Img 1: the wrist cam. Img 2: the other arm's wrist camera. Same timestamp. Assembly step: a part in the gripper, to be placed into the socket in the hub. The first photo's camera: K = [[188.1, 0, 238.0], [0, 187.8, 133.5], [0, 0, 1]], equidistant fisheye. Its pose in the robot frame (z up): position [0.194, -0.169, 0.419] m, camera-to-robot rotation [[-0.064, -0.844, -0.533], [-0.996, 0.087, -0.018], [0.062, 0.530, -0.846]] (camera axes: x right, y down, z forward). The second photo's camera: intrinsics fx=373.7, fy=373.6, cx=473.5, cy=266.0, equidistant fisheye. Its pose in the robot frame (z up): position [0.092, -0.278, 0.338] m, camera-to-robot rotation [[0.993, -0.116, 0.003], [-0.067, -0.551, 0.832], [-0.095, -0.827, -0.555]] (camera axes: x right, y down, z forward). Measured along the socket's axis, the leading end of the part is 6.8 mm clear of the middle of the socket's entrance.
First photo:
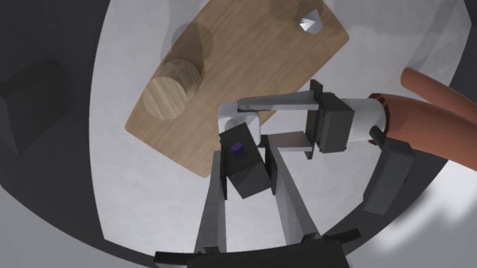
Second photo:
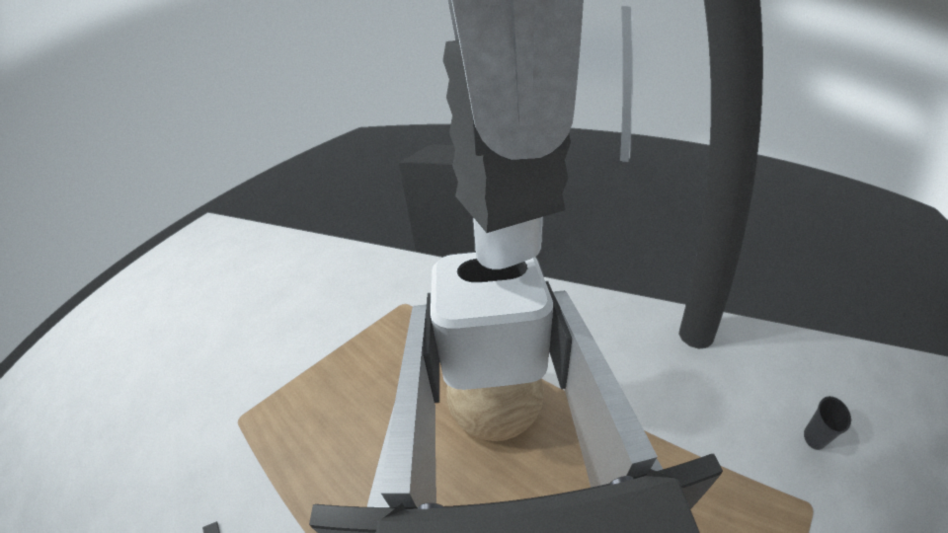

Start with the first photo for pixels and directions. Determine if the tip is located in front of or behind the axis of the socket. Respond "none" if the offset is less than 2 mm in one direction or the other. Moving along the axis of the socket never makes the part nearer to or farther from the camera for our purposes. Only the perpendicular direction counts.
in front
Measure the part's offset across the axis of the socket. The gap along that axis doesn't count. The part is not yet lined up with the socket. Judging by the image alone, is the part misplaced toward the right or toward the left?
Toward the right
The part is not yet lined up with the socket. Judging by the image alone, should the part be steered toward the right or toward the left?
Toward the left
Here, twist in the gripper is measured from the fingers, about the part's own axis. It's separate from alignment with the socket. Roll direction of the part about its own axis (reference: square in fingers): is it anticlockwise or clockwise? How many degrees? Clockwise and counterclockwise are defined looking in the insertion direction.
19 degrees anticlockwise
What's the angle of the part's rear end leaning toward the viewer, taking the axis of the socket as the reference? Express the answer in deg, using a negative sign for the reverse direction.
0
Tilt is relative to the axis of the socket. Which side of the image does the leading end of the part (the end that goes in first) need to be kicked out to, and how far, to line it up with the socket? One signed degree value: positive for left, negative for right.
-6°
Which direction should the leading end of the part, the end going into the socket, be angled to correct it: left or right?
right
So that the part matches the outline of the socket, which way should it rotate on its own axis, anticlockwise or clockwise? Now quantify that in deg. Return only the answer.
19 degrees clockwise
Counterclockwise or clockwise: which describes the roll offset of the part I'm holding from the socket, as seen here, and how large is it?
Counterclockwise, 19°.
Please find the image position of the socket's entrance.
(233, 131)
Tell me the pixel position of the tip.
(234, 129)
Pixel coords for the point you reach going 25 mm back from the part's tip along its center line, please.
(239, 143)
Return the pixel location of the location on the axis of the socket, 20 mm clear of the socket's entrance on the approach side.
(234, 142)
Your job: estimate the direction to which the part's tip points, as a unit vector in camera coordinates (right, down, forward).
[-0.17, -0.49, 0.85]
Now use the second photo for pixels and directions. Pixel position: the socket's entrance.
(492, 268)
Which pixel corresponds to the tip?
(508, 252)
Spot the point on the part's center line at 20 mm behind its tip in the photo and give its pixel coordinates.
(508, 203)
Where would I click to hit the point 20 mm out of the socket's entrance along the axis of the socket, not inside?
(489, 218)
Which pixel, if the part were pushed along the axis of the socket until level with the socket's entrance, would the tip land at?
(509, 269)
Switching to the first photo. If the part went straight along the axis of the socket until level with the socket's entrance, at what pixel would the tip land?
(234, 125)
